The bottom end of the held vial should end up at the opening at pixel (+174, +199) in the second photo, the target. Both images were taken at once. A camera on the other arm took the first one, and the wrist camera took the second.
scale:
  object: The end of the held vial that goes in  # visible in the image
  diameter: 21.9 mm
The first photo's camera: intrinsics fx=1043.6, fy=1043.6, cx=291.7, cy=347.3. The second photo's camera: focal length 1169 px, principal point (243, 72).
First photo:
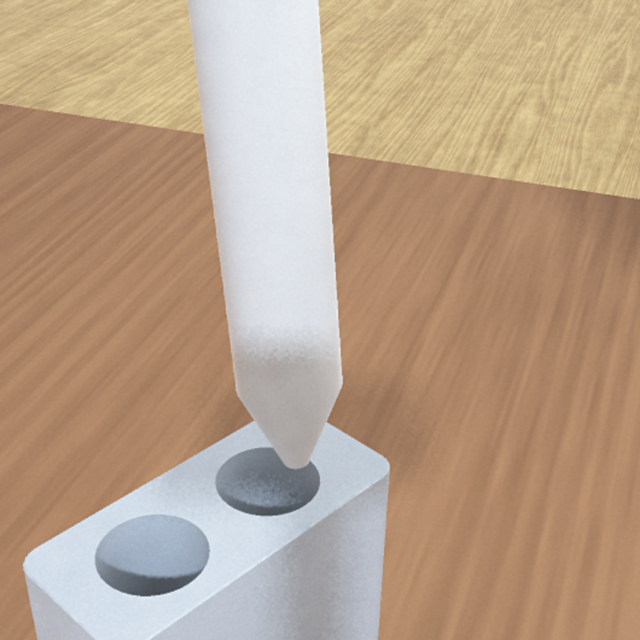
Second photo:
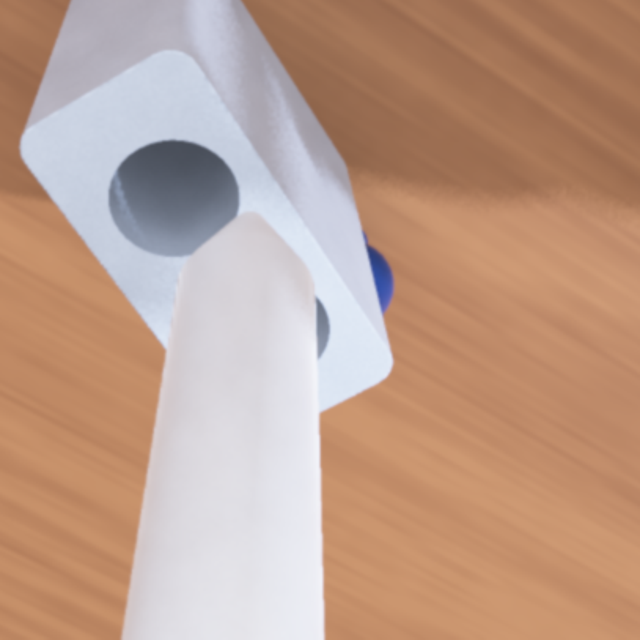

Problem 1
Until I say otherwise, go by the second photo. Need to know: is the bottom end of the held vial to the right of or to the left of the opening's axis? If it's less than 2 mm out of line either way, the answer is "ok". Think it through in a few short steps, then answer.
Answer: Tip at (250, 224), opening at (174, 199)
Gap along the axis ≈ 16.1 mm
Pushed straight in, it lands at (247, 181)
Its miss has a component of 73.5 px to the right
Scale that way ≈ 5.38 px/mm
Offset = 73.5 / 5.38 = 13.7 mm
=> Right
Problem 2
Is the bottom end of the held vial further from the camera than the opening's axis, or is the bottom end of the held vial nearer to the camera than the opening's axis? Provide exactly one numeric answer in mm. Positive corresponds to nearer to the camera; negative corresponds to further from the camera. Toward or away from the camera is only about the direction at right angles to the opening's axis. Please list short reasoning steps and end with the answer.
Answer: The second photo: tip at (250, 224), opening at (174, 199)
The first photo: tip at (296, 461), opening at (267, 480)
Let g be the gap along the axis, d the offset away from the second photo's camera, and s the offset to the right in the second photo
s ≈ 13.7 mm
In the second photo it looks 3.5 mm out along the axis: 0.47 g + 0.88 d - 0.06 s = 3.5
In the first photo it looks 3.9 mm out along the axis: 0.76 g - 0.12 d - 0.64 s = 3.9
Solving: g = 16.1 mm, d = -3.7 mm
=> +3.7
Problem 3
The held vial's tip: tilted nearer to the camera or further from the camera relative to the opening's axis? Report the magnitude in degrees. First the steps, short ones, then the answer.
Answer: If it were straight, the held vial would be seen about 29° from end-on
It's seen about 33° from end-on
Its back end leans 33 - 29 = 4° further from the camera, so its tip points nearer to the camera
=> 4 deg nearer
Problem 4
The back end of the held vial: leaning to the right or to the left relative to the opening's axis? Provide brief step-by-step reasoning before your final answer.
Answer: Tip at (250, 224)
50 mm back along its center line: (236, 428)
If it were straight, that would be at (261, 409)
The difference has a component of 24.2 px to the left
At about 7.48 px/mm, that's 24.2 / 7.48 = 3.2 mm
Its back end leans asin(3.2 / 50) = 4° that way, so its tip points to the right
=> Left
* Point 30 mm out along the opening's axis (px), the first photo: (266, 374)
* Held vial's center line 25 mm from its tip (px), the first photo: (287, 362)
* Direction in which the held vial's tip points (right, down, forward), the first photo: [0.08, 0.86, 0.51]
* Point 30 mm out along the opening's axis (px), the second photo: (168, 286)
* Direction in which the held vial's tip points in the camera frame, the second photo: [0.04, -0.43, 0.90]
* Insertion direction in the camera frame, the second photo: [-0.02, -0.37, 0.93]
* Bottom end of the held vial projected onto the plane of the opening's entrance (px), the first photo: (296, 516)
